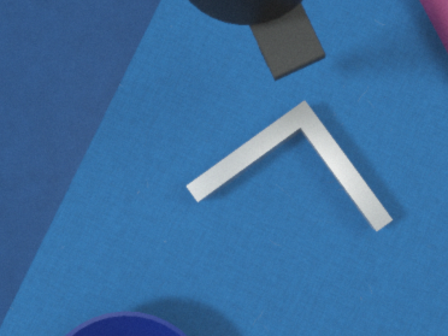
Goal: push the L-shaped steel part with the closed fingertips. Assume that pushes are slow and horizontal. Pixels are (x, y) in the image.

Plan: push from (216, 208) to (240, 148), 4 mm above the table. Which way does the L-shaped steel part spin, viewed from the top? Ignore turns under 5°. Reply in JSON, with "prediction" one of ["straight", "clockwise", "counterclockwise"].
{"prediction": "clockwise"}
